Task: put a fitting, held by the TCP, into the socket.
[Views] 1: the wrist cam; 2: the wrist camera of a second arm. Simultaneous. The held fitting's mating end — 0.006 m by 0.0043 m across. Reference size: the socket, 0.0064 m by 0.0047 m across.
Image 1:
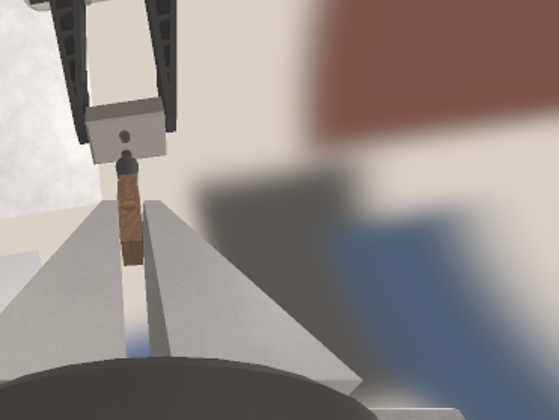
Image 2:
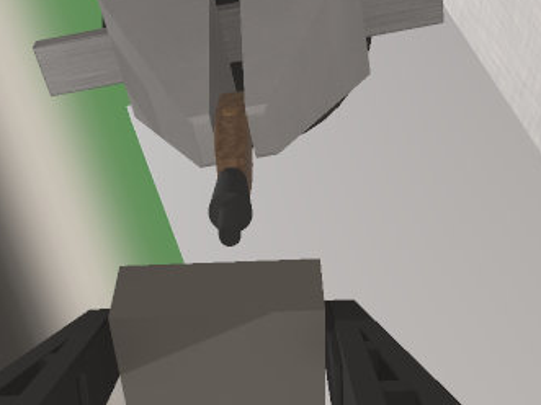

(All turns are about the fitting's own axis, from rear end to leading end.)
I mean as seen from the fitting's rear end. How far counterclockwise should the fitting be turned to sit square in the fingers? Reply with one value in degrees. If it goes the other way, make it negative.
-7
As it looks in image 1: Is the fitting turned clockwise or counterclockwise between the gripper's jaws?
counterclockwise
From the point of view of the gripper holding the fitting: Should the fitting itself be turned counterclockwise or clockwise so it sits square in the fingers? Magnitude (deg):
7° clockwise
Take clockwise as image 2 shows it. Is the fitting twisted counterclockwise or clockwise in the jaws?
clockwise
